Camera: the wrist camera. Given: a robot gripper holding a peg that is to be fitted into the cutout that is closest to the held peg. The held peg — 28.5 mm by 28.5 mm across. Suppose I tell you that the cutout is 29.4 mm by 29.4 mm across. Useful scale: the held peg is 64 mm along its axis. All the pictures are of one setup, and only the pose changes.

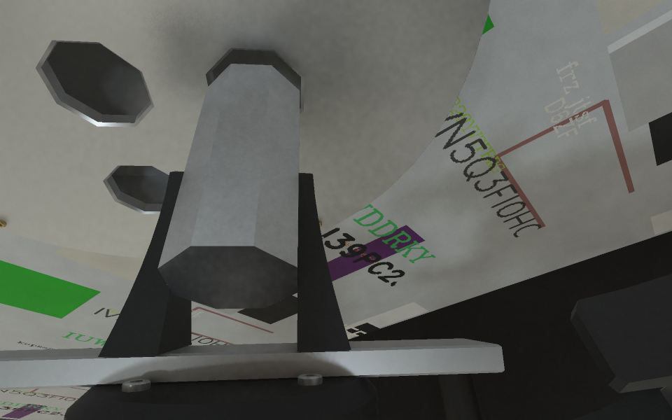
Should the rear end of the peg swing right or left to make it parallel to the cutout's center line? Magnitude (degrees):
0 deg
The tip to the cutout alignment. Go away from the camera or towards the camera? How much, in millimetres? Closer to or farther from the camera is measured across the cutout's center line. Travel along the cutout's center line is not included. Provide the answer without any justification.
0 mm
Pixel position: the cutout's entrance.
(257, 93)
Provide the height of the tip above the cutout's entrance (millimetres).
6

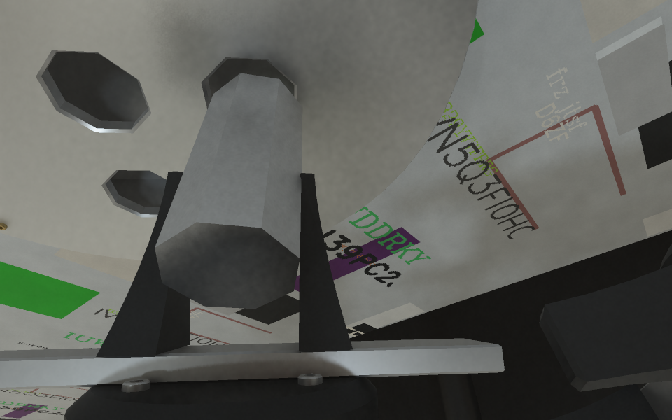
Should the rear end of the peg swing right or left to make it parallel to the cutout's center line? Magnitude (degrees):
2 deg right
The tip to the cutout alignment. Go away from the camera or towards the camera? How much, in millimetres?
0 mm
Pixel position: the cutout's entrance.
(251, 100)
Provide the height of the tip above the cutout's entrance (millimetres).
8
